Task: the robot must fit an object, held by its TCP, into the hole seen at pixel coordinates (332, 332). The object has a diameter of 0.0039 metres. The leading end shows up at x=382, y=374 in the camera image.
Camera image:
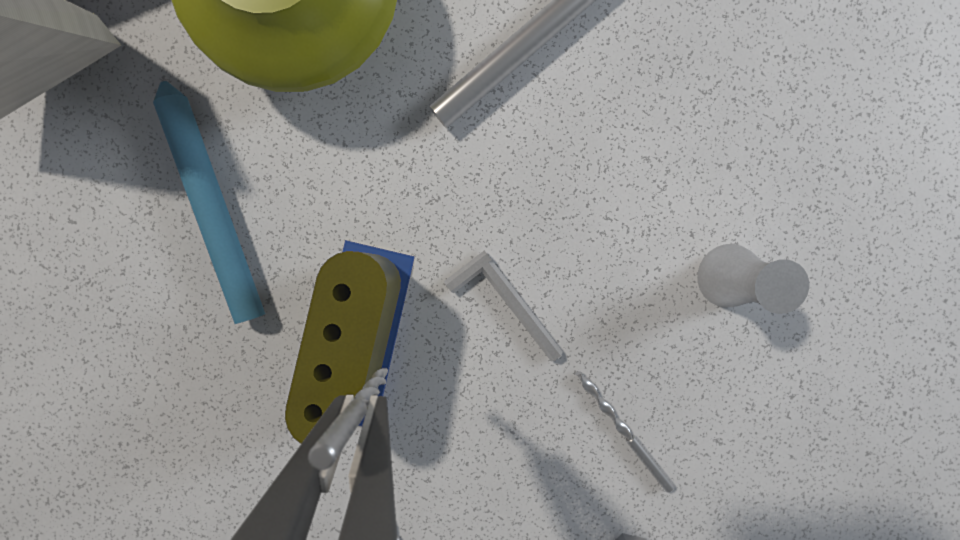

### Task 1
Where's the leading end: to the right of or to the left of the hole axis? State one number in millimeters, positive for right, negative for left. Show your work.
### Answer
Leading end at x=382, y=374, hole at x=332, y=332
Gap along the axis ≈ 10.2 mm
Pushed straight in, it lands at x=388, y=366
Its miss has a component of 56.3 px right
Scale that way ≈ 3.62 px/mm
Offset = 56.3 / 3.62 = 15.6 mm
Answer: 15.6

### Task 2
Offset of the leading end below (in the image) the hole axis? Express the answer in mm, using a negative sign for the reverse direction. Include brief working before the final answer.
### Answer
Leading end at x=382, y=374, hole at x=332, y=332
Gap along the axis ≈ 10.2 mm
Pushed straight in, it lands at x=388, y=366
Its miss has a component of 34.1 px toward the bottom of the picture
Scale that way ≈ 3.59 px/mm
Offset = 34.1 / 3.59 = 9.5 mm
Answer: 9.5

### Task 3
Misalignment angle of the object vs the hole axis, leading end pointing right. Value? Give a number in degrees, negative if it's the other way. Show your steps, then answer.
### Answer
Leading end at x=382, y=374
50 mm back along its center line: x=329, y=446
If it were straight, that would be at x=329, y=446
The difference has a component of 0.0 px right
At about 6.53 px/mm, that's 0.0 / 6.53 = 0.0 mm
Its rear end leans asin(0.0 / 50) = 0° that way
Answer: 0

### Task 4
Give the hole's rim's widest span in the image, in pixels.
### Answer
19 px

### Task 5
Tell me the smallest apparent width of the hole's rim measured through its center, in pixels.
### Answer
18 px

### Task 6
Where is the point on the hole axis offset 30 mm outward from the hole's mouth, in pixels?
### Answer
x=295, y=351

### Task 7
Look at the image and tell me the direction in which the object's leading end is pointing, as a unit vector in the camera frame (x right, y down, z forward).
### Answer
[-0.04, -0.01, 1.00]

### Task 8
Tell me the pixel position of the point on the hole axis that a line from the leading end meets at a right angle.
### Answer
x=321, y=338
